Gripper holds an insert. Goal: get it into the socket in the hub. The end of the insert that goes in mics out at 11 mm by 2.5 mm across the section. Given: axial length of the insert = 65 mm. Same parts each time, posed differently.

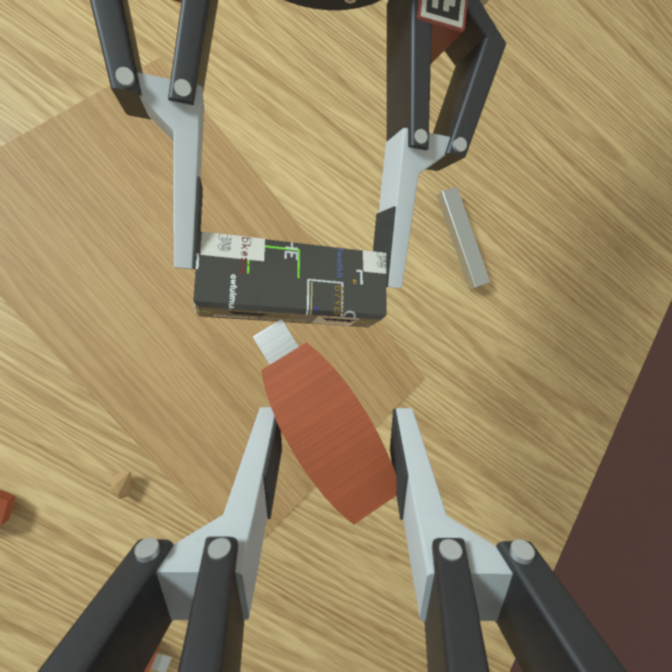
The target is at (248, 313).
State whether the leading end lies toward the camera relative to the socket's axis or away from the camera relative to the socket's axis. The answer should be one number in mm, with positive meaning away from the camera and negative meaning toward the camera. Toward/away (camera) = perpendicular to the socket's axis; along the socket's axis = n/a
+3

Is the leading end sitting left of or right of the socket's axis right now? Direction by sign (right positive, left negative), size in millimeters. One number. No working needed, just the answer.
+7

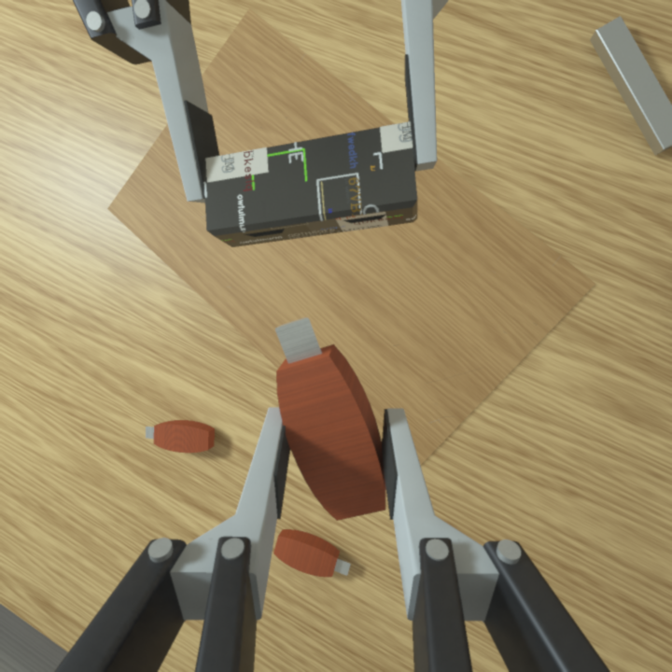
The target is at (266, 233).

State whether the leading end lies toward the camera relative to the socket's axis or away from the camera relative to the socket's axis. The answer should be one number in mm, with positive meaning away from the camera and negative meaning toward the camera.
-2

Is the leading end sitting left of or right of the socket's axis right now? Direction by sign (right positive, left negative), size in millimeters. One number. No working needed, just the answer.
+6

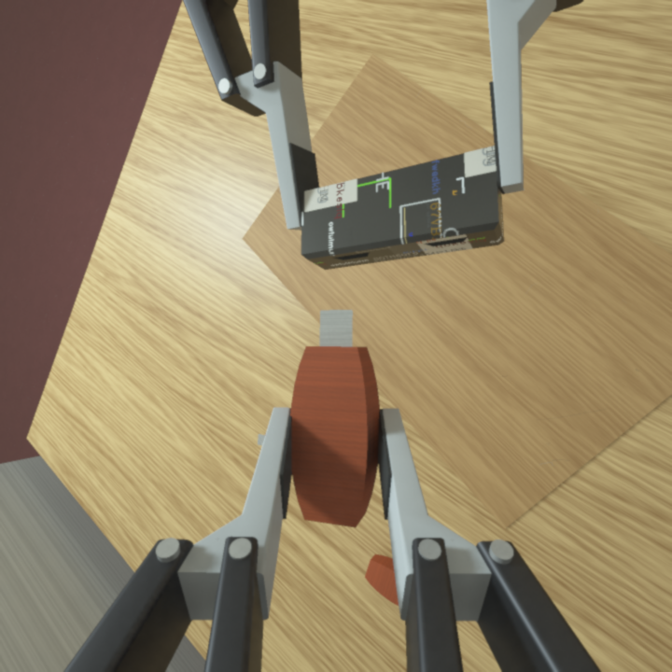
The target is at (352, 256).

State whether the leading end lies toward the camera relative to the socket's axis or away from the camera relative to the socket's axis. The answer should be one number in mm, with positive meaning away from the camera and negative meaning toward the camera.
-2

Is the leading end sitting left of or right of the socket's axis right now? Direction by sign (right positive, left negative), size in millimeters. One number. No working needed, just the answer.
-5

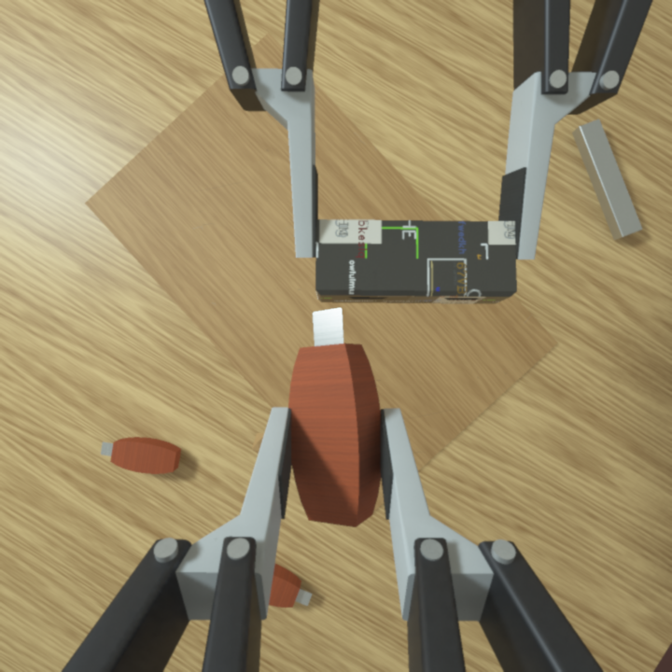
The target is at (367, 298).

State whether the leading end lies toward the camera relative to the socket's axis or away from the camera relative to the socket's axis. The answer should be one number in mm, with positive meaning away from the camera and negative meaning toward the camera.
+2

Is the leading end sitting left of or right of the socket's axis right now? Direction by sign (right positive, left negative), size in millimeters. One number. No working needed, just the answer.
-13

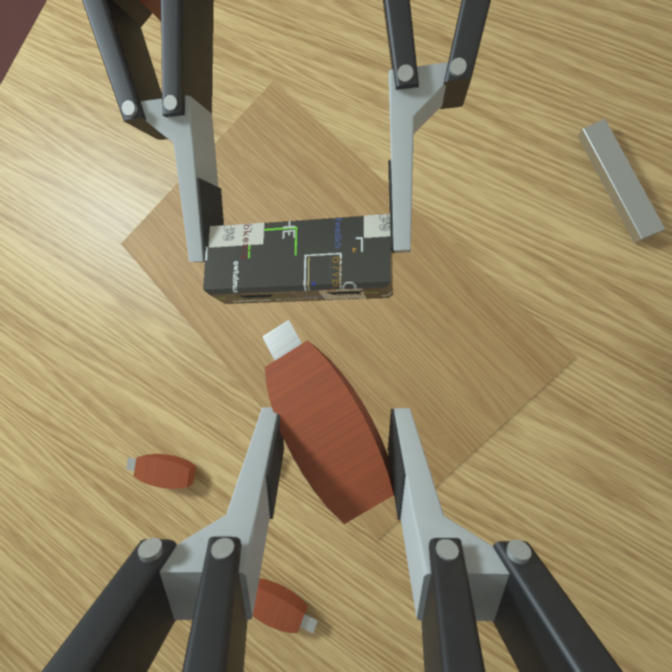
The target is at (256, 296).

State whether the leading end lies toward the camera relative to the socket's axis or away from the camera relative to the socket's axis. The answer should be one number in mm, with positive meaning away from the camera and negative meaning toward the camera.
+3

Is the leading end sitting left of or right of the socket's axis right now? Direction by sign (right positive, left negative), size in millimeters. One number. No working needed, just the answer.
+8

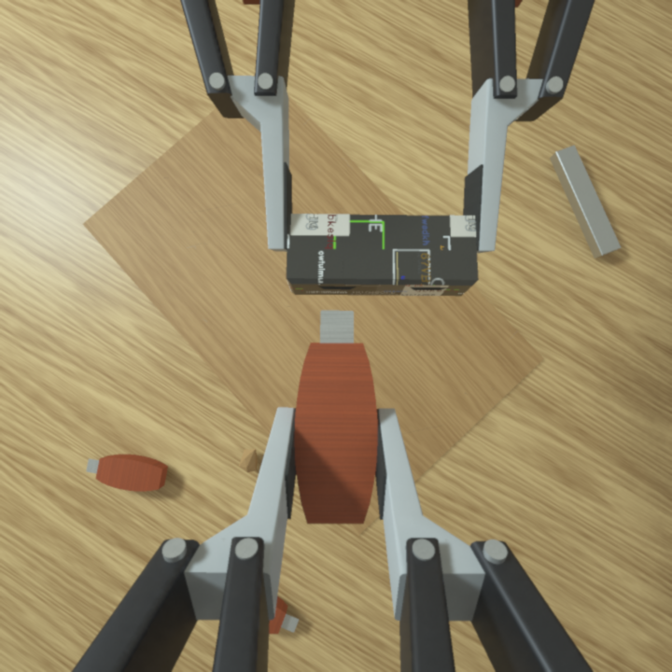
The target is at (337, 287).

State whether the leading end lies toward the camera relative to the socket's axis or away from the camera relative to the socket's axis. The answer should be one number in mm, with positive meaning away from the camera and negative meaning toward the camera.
0

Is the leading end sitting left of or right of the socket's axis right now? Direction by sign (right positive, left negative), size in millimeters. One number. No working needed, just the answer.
0

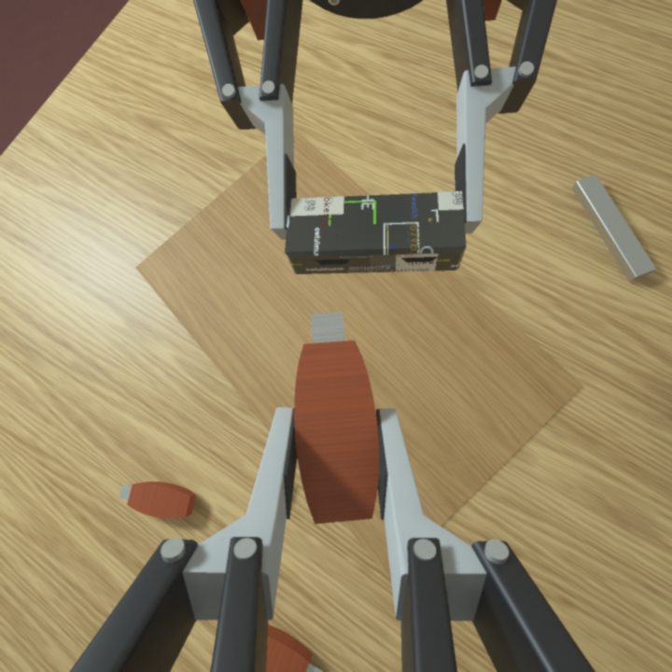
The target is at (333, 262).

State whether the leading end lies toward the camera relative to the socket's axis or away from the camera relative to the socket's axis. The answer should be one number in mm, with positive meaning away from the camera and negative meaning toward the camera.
0

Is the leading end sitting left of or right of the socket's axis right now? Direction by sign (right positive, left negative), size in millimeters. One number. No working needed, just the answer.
-2

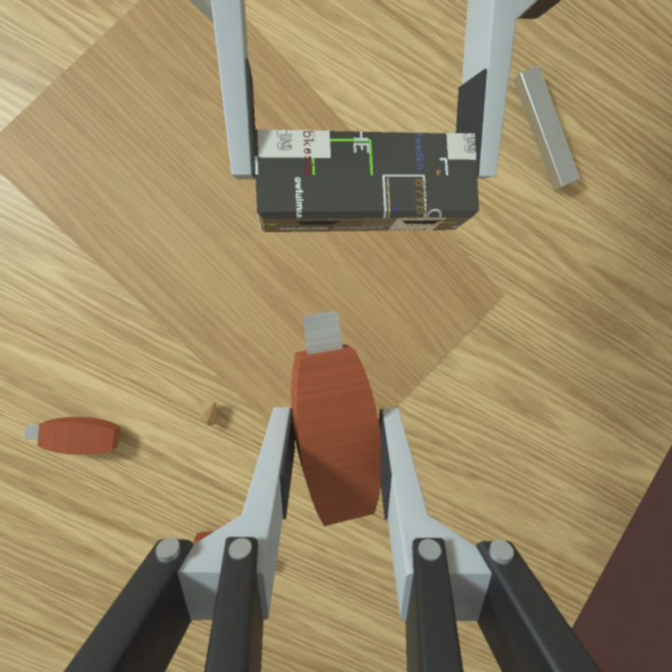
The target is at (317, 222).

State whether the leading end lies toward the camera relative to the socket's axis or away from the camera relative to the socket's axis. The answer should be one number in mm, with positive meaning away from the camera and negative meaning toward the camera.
+9

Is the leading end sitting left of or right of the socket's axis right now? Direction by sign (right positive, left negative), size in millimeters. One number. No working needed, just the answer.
-1
